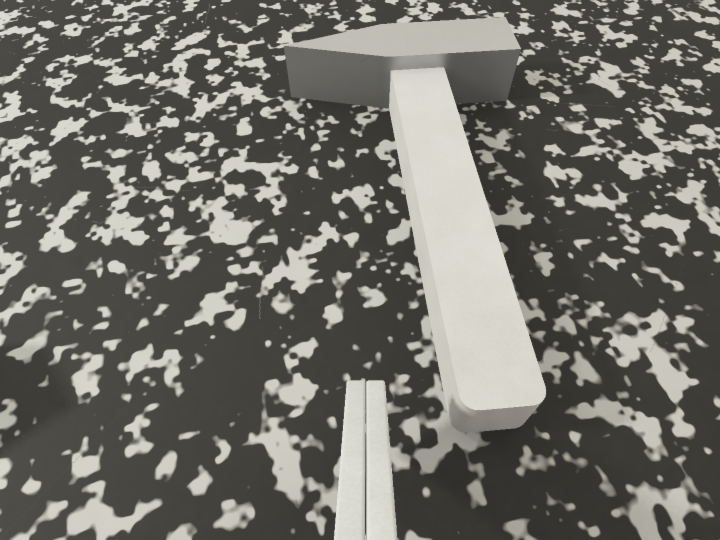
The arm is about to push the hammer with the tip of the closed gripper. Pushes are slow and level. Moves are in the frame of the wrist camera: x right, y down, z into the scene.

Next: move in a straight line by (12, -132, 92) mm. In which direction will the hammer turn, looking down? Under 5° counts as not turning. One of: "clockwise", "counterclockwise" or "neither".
neither
